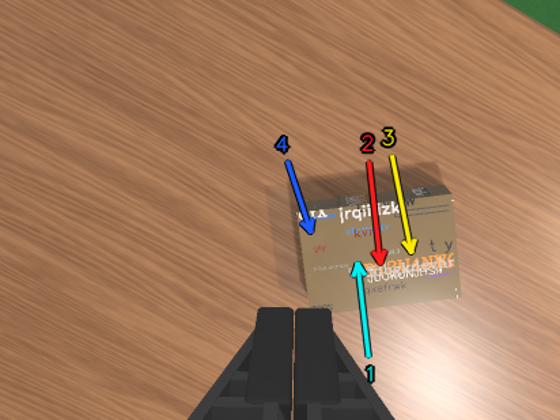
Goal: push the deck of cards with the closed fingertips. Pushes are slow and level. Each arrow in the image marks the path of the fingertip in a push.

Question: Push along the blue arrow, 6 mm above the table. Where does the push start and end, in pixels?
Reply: From [287, 162] to [310, 231]

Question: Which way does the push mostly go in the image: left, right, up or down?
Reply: down

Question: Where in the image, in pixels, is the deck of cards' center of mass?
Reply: [378, 249]

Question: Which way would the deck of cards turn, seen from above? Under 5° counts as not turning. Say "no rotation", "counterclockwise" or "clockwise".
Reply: counterclockwise
